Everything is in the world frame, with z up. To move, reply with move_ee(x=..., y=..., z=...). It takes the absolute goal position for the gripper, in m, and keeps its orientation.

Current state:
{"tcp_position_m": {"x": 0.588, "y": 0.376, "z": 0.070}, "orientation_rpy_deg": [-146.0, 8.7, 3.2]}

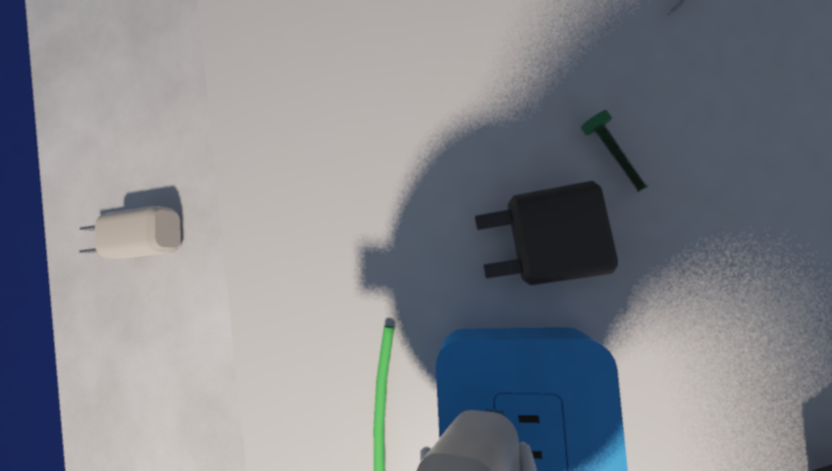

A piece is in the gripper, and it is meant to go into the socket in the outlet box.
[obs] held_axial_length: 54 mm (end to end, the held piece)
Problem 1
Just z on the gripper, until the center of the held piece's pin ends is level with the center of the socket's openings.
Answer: move_ee(x=0.588, y=0.376, z=0.060)
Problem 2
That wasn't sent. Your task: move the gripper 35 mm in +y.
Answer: move_ee(x=0.588, y=0.411, z=0.070)
